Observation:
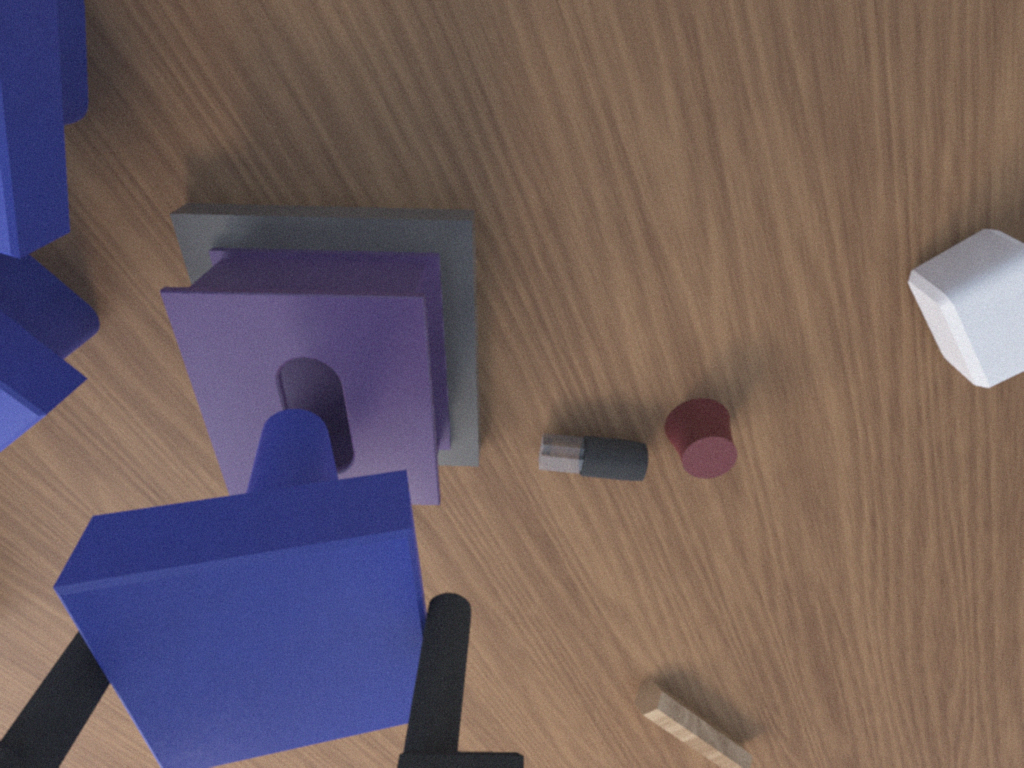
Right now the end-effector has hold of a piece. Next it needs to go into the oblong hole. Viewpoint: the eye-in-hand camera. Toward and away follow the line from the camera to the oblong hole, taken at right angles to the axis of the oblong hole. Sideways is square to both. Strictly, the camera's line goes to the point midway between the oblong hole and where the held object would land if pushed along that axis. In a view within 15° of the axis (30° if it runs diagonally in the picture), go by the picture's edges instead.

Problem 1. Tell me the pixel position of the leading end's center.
(304, 470)
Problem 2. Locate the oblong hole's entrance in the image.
(317, 419)
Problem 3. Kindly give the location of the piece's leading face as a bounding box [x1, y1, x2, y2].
[261, 408, 342, 525]
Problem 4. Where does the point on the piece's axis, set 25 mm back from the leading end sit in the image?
(295, 537)
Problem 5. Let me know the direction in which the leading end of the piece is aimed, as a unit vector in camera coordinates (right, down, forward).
[-0.22, -0.50, 0.84]
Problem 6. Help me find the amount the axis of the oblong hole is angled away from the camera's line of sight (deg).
41
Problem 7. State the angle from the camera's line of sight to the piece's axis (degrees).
38
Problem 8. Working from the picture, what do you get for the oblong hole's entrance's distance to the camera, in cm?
18.0 cm
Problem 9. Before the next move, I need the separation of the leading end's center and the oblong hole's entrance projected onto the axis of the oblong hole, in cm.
1.55
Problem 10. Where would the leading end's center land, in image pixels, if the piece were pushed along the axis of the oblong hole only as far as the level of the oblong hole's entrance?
(321, 434)
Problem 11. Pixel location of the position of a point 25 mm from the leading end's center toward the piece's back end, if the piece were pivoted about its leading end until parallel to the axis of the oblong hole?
(270, 543)
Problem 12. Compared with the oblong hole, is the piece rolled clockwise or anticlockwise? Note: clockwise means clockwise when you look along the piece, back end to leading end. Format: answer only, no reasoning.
anticlockwise
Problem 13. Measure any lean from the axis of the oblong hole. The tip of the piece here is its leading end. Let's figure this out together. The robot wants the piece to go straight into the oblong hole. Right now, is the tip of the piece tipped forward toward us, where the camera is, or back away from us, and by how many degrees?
Back away from us, 9 degrees.
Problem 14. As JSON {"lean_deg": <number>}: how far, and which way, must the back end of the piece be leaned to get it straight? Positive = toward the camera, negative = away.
{"lean_deg": -9}
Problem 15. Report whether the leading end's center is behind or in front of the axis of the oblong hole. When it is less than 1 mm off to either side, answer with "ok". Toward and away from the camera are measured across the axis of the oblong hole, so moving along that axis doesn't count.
behind
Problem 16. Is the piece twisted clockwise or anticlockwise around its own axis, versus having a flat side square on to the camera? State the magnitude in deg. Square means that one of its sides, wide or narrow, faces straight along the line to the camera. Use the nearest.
17° anticlockwise
